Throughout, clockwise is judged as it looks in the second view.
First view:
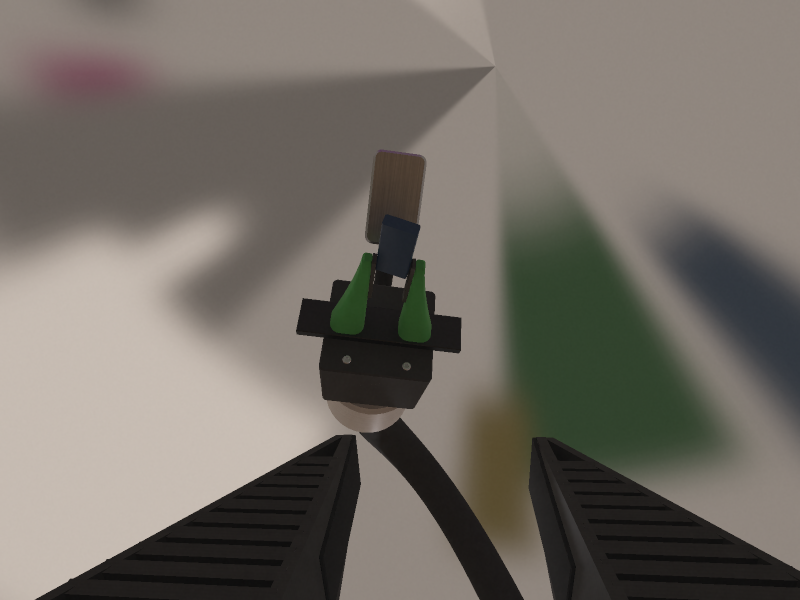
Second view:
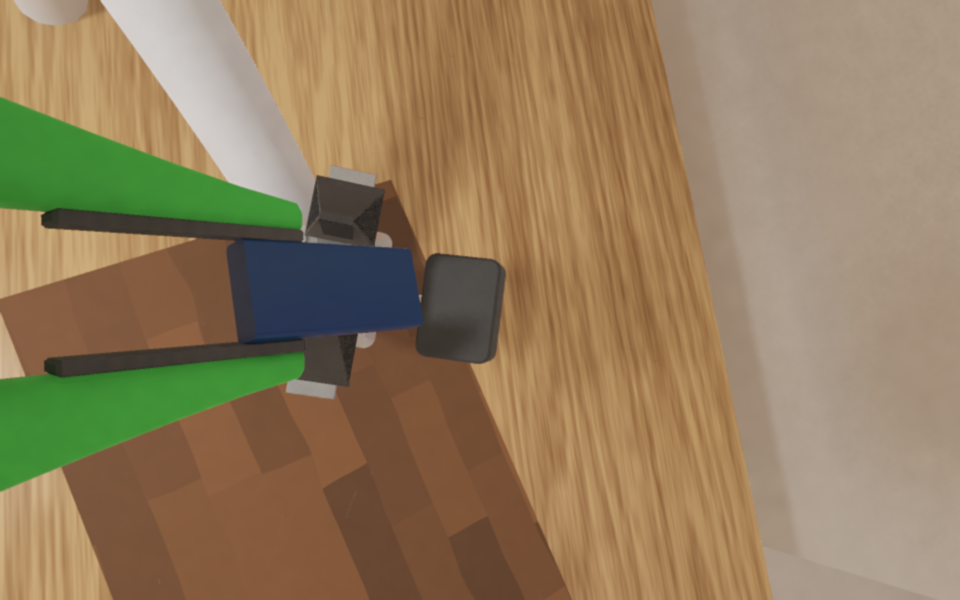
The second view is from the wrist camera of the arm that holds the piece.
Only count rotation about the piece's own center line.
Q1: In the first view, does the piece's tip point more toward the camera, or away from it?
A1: Toward
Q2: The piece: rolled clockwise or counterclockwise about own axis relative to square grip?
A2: Counterclockwise
